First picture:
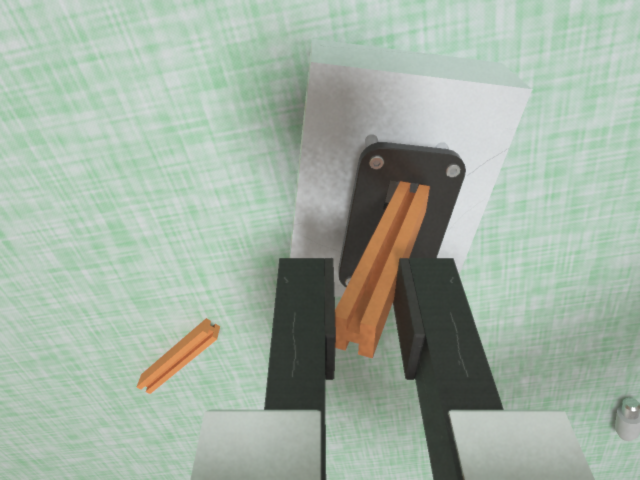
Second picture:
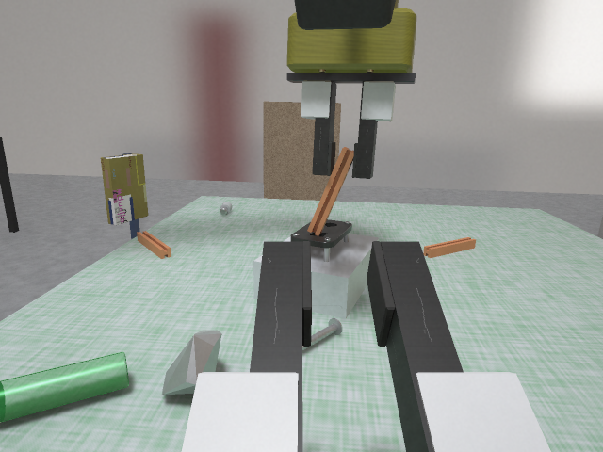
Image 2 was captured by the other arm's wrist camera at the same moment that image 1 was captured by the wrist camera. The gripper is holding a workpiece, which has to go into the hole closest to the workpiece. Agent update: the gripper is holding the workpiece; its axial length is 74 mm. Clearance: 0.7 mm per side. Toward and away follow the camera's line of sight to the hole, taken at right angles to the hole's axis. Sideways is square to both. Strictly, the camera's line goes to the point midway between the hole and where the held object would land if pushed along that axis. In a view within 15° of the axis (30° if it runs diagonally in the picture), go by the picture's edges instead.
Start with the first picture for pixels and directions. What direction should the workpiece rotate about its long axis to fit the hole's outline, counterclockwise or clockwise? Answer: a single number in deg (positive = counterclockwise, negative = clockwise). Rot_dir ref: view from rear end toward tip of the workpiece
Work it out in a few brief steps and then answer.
Across its tip, its midline runs from (398, 194) to (427, 199)
Matched to the hole, that would run from (399, 192) to (427, 200)
So it's rolled about 7° counterclockwise
So: -7
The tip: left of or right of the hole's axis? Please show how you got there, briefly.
Tip at (413, 196), hole at (402, 196)
Gap along the axis ≈ 2.2 mm
Pushed straight in, it lands at (412, 193)
Its miss has a component of 9.9 px right
Scale that way ≈ 2.77 px/mm
Offset = 9.9 / 2.77 = 3.6 mm
So: Right
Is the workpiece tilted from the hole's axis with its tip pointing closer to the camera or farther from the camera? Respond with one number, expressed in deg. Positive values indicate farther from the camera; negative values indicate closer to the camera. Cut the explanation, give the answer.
10
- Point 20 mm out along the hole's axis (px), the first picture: (411, 227)
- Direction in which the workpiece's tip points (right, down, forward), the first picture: [0.35, -0.52, 0.78]
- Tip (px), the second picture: (314, 231)
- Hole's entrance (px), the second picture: (318, 234)
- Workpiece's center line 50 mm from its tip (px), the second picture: (337, 178)
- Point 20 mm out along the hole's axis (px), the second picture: (319, 211)
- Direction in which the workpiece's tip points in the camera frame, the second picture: [-0.35, 0.85, 0.39]
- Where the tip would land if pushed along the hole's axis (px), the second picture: (314, 234)
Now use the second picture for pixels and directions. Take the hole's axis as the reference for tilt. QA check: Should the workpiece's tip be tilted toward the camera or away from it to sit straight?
The tip should be tilted 7° toward the camera.
